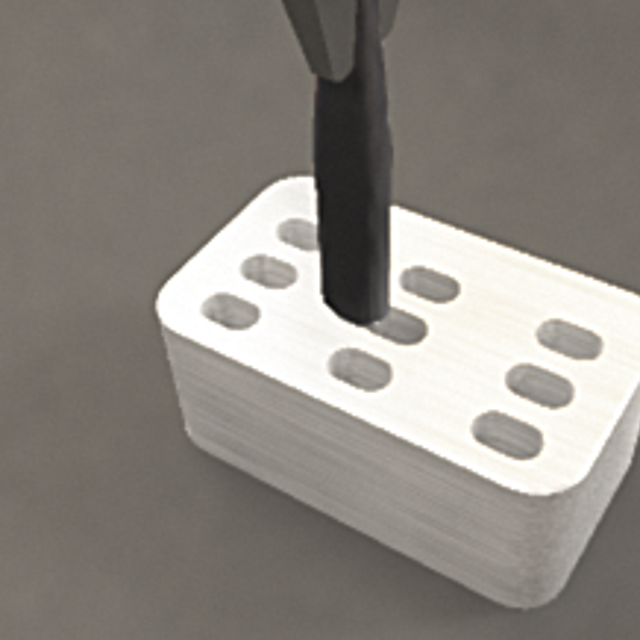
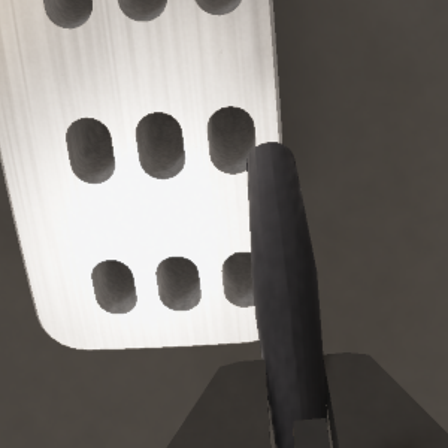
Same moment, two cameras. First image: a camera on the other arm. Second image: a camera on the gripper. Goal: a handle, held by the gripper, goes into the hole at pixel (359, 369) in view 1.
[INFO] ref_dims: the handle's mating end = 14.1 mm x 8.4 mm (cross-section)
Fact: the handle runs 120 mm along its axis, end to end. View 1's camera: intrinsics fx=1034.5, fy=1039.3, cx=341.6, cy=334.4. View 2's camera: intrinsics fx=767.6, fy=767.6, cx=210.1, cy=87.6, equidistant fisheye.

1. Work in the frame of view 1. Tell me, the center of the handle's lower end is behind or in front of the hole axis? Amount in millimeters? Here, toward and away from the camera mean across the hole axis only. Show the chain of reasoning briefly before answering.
View 1: leading end at [355, 315], hole at [359, 369]
View 2: leading end at [270, 169], hole at [232, 141]
Let g be the gap along the axis, d the offset away from view 1's camera, and s the offset to the right in view 1
s ≈ -0.2 mm
In view 1 it looks 10.3 mm out along the axis: 0.66 g + 0.75 d = 10.3
In view 2 it looks 6.8 mm across the axis (right is positive): -0.79 d - 0.62 s = 6.8
Solving: g = 25.2 mm, d = -8.5 mm
Final answer: In front, 8.5 mm

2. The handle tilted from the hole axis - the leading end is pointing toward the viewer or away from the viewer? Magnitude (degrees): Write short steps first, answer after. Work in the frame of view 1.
If it were straight, the handle would be seen about 45° from end-on
It's seen about 44° from end-on
Its back end leans 45 - 44 = 1° toward the viewer, so its leading end points away from the viewer
Final answer: Away, 1°

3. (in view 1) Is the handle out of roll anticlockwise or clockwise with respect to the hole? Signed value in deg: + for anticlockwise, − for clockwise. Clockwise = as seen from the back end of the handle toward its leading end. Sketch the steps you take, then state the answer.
Across its leading end, its midline runs from [337, 307] to [374, 323]
Matched to the hole, that would run from [337, 307] to [374, 323]
So it's rolled about 0°
Final answer: 0

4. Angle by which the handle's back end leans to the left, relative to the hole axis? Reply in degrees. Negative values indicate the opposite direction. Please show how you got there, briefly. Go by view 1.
Leading end at [355, 315]
50 mm back along its center line: [351, 94]
If it were straight, that would be at [344, 91]
The difference has a component of 7.0 px to the right
At about 6.37 px/mm, that's 7.0 / 6.37 = 1.1 mm
Its back end leans asin(1.1 / 50) = 1° that way, so its leading end points to the left
Final answer: -1
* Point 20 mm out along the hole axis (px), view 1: [356, 303]
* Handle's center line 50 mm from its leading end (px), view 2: [290, 337]
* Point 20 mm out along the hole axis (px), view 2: [232, 183]
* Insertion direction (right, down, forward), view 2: [0.02, -0.33, 0.94]
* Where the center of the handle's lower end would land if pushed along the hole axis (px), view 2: [264, 118]
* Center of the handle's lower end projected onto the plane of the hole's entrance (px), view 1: [360, 399]

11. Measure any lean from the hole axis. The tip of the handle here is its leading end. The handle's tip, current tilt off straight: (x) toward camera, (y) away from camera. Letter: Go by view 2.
y

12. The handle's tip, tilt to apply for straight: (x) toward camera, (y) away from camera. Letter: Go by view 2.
x

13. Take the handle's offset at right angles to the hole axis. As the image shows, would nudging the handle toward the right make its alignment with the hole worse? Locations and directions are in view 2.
Yes

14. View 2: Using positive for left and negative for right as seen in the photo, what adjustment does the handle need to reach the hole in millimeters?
+7.1 mm
